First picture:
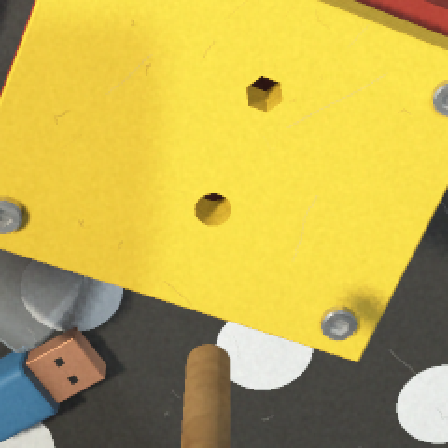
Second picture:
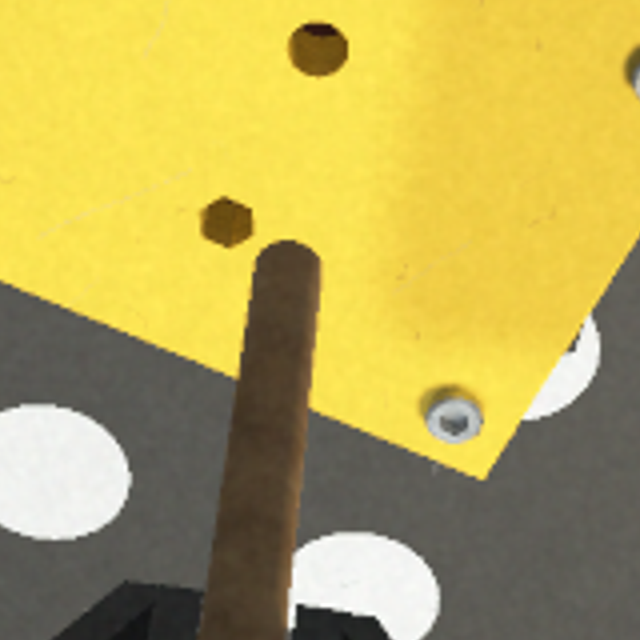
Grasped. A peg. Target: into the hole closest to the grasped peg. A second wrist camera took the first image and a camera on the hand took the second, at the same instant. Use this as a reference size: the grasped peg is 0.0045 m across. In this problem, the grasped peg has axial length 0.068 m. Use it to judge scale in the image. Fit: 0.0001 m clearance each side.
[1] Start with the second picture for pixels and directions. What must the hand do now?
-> It's lined up and straight, so guide it straight in.
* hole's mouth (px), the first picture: (213, 209)
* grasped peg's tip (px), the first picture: (208, 362)
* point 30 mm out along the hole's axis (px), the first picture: (207, 352)
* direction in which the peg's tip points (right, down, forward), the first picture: [-0.08, -0.31, 0.95]
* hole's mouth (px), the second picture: (317, 49)
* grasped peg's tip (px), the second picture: (288, 269)
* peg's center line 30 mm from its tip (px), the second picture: (250, 571)
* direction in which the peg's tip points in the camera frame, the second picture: [0.07, -0.48, 0.87]
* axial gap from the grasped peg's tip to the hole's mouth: 31.6 mm
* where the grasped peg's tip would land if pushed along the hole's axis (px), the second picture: (316, 48)
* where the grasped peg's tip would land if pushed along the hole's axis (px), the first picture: (213, 210)
